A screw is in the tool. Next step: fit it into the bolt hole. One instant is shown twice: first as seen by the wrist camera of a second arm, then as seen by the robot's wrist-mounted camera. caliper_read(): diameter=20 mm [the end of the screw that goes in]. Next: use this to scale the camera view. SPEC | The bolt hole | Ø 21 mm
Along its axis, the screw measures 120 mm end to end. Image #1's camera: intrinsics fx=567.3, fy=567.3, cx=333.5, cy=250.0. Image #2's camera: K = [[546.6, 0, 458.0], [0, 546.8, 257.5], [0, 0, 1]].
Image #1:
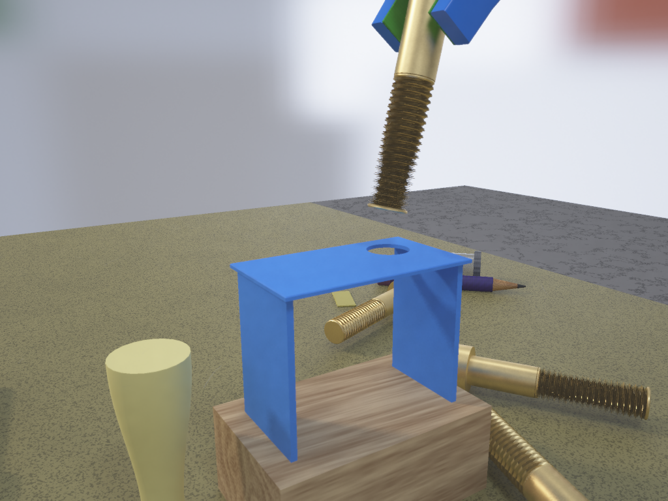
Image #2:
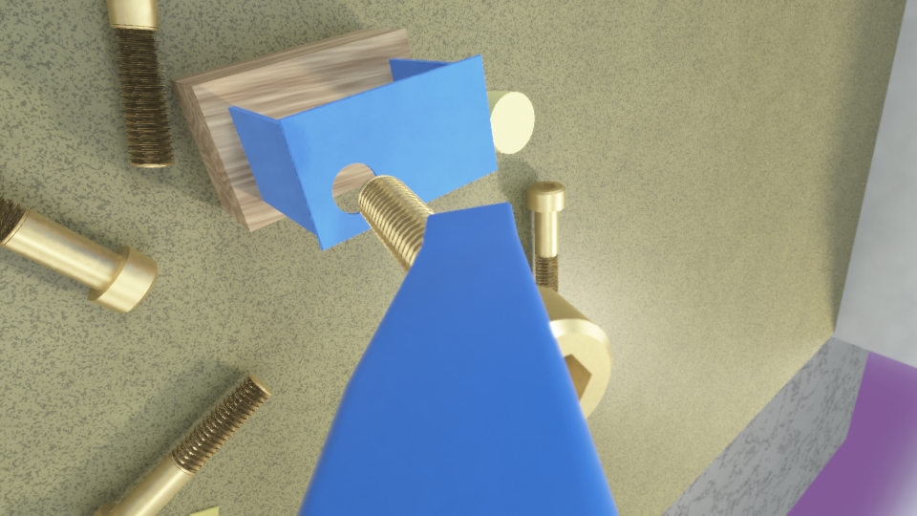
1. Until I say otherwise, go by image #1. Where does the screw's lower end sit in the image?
(387, 210)
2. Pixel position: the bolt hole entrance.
(388, 249)
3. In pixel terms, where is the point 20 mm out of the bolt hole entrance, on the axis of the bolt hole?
(388, 208)
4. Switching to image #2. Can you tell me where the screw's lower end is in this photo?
(382, 198)
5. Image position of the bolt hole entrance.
(356, 189)
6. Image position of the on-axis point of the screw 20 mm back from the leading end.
(398, 217)
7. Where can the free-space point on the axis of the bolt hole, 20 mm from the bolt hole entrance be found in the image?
(381, 200)
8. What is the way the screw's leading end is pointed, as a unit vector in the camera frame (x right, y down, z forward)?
[-0.40, -0.41, 0.82]
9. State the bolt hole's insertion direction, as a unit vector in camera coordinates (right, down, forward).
[-0.61, -0.30, 0.73]
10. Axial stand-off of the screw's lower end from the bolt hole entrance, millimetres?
19.3 mm
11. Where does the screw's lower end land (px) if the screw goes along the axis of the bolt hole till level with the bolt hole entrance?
(358, 188)
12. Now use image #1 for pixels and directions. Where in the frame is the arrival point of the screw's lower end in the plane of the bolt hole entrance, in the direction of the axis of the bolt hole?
(386, 249)
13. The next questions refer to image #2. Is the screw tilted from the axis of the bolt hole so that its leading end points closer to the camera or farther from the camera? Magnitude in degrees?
10 degrees farther
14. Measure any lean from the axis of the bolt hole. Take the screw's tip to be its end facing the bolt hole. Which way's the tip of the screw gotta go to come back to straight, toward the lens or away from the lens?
Toward
